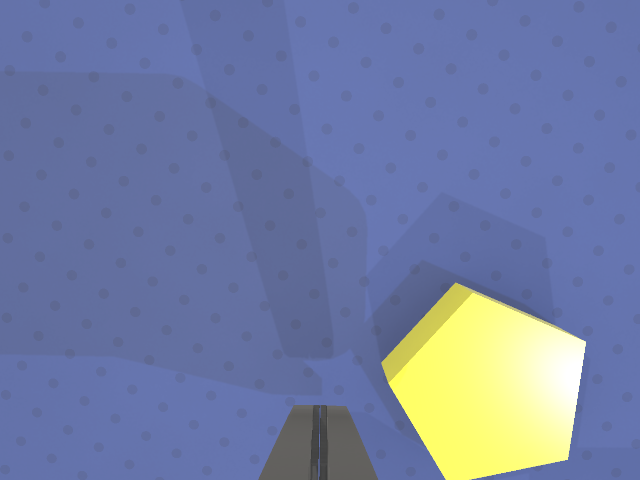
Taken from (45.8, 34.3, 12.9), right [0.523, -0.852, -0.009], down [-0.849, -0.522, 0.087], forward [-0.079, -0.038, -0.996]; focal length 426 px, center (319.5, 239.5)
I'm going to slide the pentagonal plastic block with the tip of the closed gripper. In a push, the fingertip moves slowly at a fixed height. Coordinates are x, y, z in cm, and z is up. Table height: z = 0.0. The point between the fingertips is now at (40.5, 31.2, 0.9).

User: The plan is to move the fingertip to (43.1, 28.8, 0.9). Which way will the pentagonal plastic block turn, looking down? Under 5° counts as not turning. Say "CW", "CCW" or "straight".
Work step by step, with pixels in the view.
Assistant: The push goes from (320, 412) to (434, 378).
In the view, it goes mostly right.
The center of mass is at (482, 381).
The push's line passes above the center of mass.
Pushing right, above the center of mass, turns it clockwise.
Answer: CW
